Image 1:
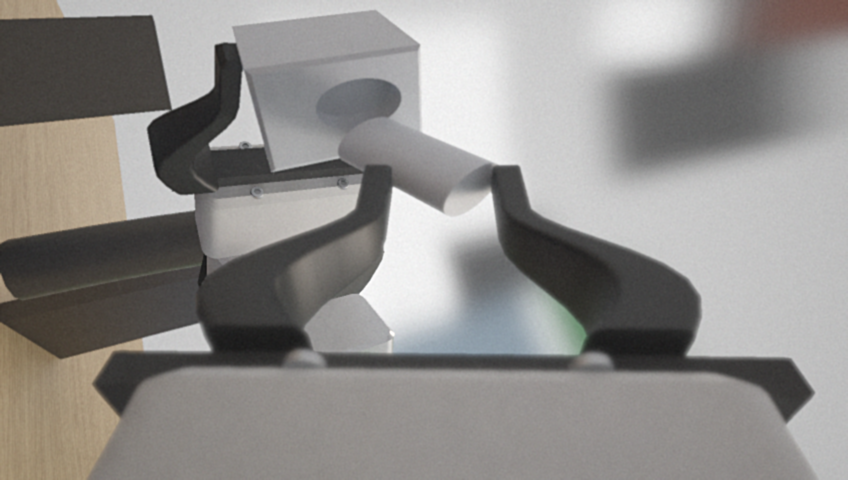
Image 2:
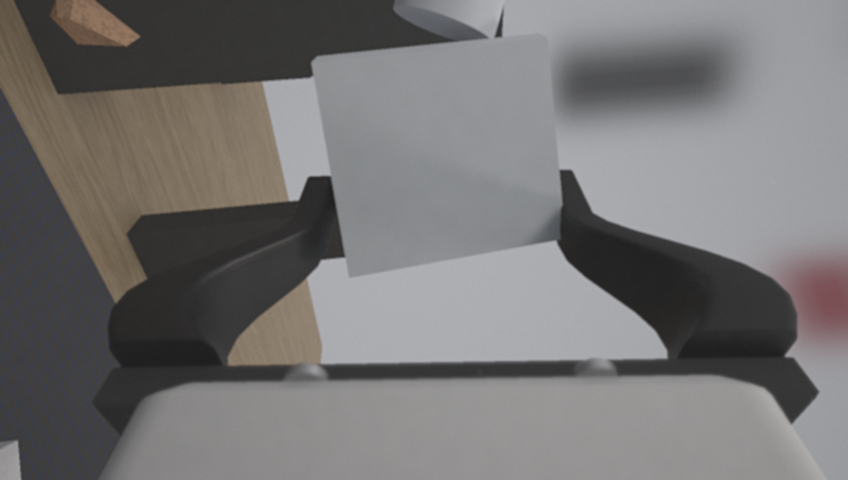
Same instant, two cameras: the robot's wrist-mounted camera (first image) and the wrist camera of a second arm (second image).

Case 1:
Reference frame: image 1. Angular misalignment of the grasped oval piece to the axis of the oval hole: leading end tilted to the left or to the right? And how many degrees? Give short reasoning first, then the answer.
Leading end at (368, 139)
30 mm back along its center line: (454, 180)
If it were straight, that would be at (407, 198)
The difference has a component of 52.3 px to the right
At about 4.21 px/mm, that's 52.3 / 4.21 = 12.4 mm
Its back end leans asin(12.4 / 30) = 24° that way, so its leading end points to the left
=> Left, 24 degrees
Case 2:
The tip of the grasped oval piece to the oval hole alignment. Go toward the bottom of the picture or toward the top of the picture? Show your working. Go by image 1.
Leading end at (368, 139), oval hole at (359, 104)
Gap along the axis ≈ 4.4 mm
Pushed straight in, it lands at (363, 132)
Its miss has a component of 28.5 px toward the bottom of the picture
Scale that way ≈ 3.54 px/mm
Offset = 28.5 / 3.54 = 8.1 mm
=> Up
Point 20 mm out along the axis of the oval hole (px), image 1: (383, 137)
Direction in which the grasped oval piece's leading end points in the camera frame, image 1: [-0.73, -0.43, 0.54]
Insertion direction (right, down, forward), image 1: [-0.38, -0.59, 0.71]
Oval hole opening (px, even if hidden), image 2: (437, 60)
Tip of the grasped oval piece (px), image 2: (443, 26)
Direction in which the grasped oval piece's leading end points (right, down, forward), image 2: [-0.27, 0.96, 0.09]
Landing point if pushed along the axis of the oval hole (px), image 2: (446, 50)
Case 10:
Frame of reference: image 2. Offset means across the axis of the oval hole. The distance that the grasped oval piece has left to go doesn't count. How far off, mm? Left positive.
-2.1 mm
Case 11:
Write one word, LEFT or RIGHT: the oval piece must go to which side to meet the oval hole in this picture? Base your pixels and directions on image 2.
LEFT
